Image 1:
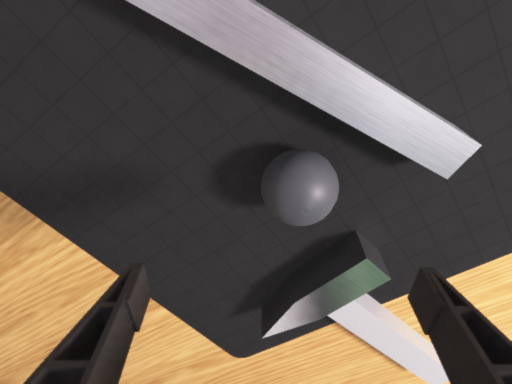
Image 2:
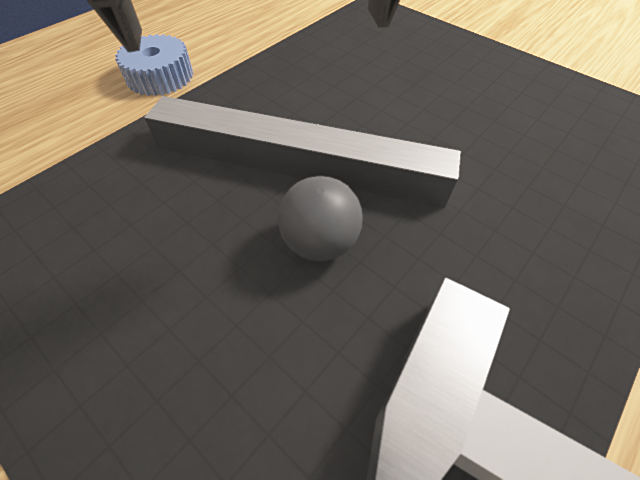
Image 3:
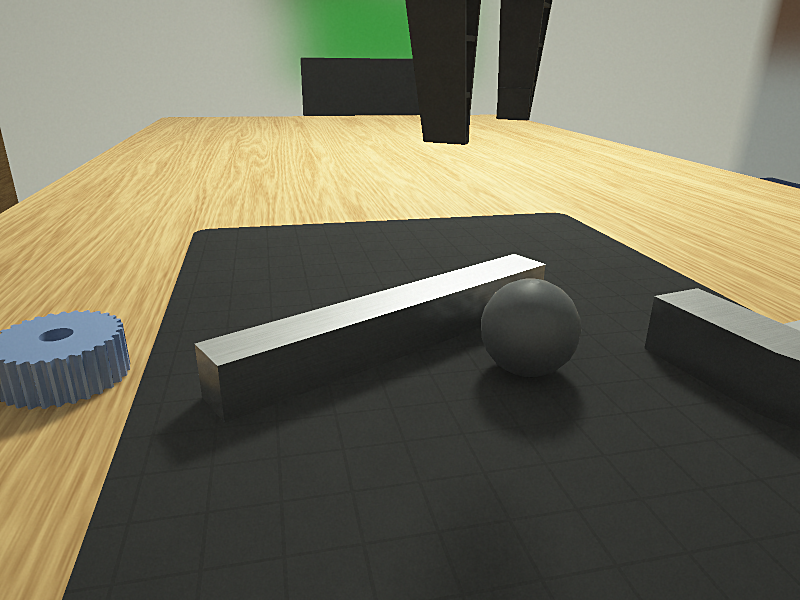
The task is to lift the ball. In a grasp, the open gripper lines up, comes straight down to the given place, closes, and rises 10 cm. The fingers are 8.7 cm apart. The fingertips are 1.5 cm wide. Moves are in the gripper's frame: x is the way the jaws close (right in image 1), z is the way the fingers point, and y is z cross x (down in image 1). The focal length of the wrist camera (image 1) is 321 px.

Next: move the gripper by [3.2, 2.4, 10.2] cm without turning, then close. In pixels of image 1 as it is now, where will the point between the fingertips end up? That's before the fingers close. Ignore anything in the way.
[317, 180]

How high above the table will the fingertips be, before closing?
1.3 cm

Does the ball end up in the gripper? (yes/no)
yes

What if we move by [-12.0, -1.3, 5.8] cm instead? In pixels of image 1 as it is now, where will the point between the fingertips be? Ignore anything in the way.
[10, 157]

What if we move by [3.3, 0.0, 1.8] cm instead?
[365, 243]
